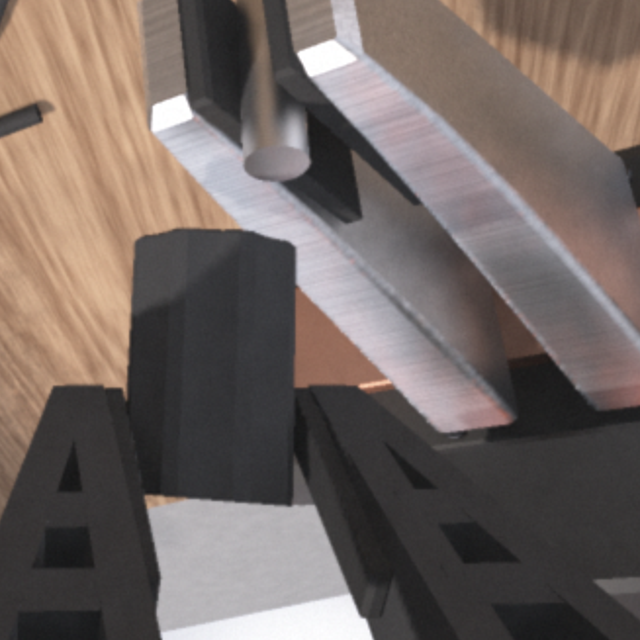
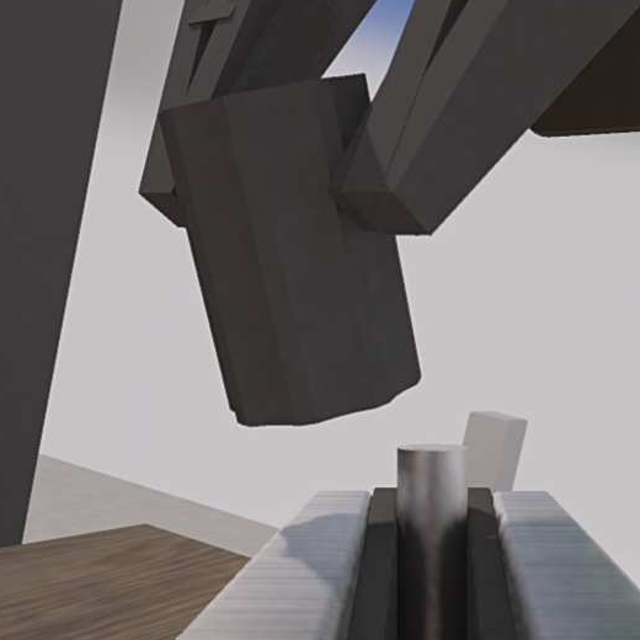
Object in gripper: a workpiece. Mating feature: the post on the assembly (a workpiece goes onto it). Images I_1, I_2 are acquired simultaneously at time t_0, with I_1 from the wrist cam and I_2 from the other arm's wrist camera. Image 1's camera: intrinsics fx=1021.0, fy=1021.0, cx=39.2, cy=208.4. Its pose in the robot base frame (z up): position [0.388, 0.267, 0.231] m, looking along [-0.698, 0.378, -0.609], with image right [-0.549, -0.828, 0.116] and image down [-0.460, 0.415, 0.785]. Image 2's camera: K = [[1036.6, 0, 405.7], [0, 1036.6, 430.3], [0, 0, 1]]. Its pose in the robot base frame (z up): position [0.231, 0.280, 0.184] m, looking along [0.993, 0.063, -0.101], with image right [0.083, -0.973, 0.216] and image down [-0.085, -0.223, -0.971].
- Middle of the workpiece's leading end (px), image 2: (326, 396)

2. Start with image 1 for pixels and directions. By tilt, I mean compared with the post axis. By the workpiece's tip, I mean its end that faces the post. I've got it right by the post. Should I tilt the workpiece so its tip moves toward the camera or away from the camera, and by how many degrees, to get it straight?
Tip away from the camera, 16°
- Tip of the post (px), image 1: (276, 164)
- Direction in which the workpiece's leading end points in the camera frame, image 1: [0.08, -0.96, 0.26]

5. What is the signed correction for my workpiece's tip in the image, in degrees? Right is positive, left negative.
-4°

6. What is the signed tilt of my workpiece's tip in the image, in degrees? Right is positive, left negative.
4°
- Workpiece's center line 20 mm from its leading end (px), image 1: (206, 466)
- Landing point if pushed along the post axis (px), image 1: (213, 207)
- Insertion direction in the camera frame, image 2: [0.00, 1.00, 0.09]

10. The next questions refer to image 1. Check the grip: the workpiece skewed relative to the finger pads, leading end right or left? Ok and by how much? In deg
Right, 5°
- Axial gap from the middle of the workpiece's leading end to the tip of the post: 4.3 mm

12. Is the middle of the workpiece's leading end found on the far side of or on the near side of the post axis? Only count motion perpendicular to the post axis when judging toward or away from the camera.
Far side

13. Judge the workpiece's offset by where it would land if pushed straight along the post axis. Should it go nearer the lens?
Yes
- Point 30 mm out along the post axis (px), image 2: (433, 69)
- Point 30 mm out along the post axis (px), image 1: (297, 503)
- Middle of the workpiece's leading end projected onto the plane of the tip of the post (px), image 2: (326, 451)
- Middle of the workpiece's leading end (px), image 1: (214, 246)
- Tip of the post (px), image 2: (432, 447)
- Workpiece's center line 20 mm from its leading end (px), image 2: (269, 133)

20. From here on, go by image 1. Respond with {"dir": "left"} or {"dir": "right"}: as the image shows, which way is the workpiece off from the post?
{"dir": "left"}
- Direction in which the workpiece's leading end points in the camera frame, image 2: [0.18, 0.94, 0.29]

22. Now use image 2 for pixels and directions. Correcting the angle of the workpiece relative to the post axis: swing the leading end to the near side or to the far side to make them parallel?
Near side

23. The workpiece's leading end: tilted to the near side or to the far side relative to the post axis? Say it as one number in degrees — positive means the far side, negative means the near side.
12

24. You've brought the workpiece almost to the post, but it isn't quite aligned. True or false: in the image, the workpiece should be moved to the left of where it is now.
False
